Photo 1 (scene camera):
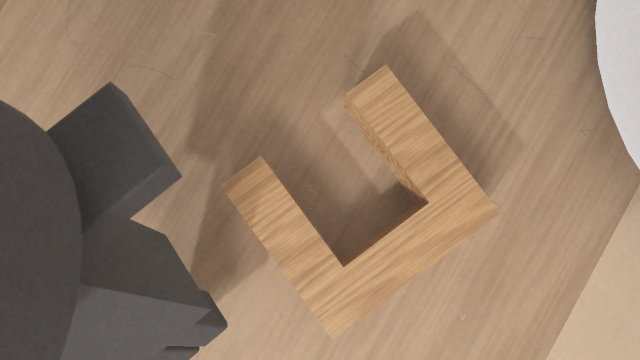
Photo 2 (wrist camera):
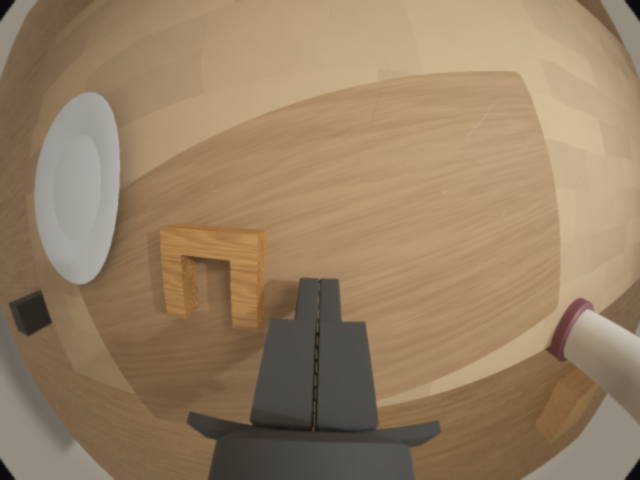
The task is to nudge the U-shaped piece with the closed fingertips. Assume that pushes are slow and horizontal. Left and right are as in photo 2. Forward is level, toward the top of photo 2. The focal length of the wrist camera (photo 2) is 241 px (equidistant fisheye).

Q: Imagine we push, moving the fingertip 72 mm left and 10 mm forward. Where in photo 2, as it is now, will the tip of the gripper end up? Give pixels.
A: [217, 270]

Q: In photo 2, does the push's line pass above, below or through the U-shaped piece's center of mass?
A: Through it

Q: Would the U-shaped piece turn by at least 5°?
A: No.
